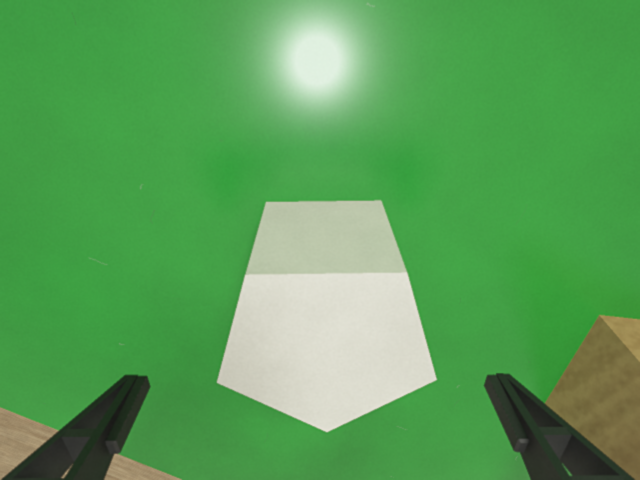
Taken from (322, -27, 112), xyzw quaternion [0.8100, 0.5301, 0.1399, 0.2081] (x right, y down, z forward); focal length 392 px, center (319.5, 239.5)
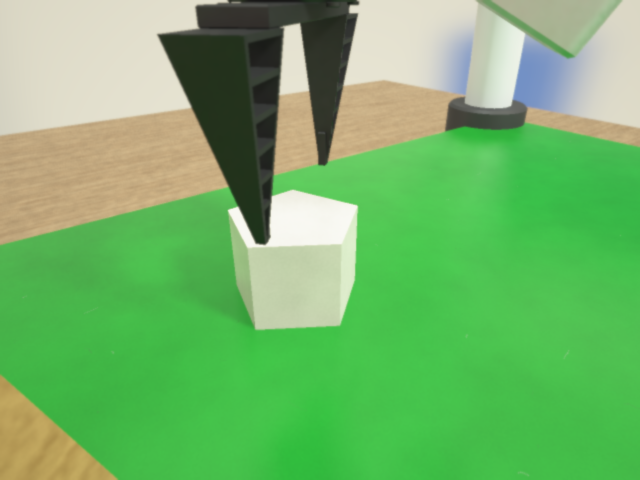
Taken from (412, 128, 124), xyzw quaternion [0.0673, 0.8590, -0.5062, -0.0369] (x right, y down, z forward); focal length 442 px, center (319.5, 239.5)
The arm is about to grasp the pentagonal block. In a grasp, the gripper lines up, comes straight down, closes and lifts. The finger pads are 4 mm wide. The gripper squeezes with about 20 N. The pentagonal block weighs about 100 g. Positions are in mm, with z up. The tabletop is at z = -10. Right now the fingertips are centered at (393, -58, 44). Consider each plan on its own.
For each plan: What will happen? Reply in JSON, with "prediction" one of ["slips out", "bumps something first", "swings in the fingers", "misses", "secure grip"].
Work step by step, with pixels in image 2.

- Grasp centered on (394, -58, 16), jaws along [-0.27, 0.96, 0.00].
Open fingertips: (270, 214) and (334, 294)
Their height above the table: 26 mm
Way in: clear.
The fingers overlap it by 17 mm from their tips.
Width at the pads: 57 mm
Once gripped, the pads press on it about 20° from head-on.
Weight: about 100 g
Center of mass: (295, 257), 2 mm horizontally from the middle of where it's gripped
The pads can hold that.
Answer: {"prediction": "secure grip"}

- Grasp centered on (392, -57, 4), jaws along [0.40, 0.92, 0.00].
Open fingertips: (273, 320) and (322, 231)
Their height above the table: 14 mm
Way in: clear.
The fingers overlap it by 30 mm from their tips.
Width at the pads: 55 mm
Once gripped, the pads press on it about 20° from head-on.
Weight: about 100 g
Center of mass: (295, 257), 3 mm horizontally from the middle of where it's gripped
The pads can hold that.
Answer: {"prediction": "secure grip"}

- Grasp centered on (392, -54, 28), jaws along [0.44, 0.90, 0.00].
Open fingertips: (268, 275) and (328, 195)
Their height above the table: 38 mm
Way in: clear.
The fingers overlap it by 5 mm from their tips.
Width at the pads: 53 mm
Once gripped, the pads press on it about 20° from head-on.
Weight: about 100 g
Center of mass: (295, 257), 5 mm horizontally from the middle of where it's gripped
The pads can hold that.
Answer: {"prediction": "secure grip"}

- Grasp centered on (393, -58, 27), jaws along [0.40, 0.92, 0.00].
Open fingertips: (268, 275) and (321, 195)
Their height above the table: 37 mm
Way in: clear.
The fingers overlap it by 7 mm from their tips.
Width at the pads: 55 mm
Once gripped, the pads press on it about 20° from head-on.
Weight: about 100 g
Center of mass: (295, 257), 2 mm horizontally from the middle of where it's gripped
The pads can hold that.
Answer: {"prediction": "secure grip"}

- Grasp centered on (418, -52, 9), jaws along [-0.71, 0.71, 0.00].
Open fingertips: (192, 246) and (320, 302)
Their height above the table: 19 mm
Way in: clear.
The fingers overlap it by 25 mm from their tips.
They meet a corner or a slope.
That's too steep for friction to hold.
Answer: {"prediction": "slips out"}

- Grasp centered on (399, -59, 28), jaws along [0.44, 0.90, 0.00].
Open fingertips: (250, 271) and (314, 192)
Their height above the table: 38 mm
Way in: clear.
The fingers overlap it by 5 mm from their tips.
Width at the pads: 59 mm
Once gripped, the pads press on it about 20° from head-on.
Weight: about 100 g
Center of mass: (295, 257), 4 mm horizontally from the middle of where it's gripped
The pads can hold that.
Answer: {"prediction": "secure grip"}
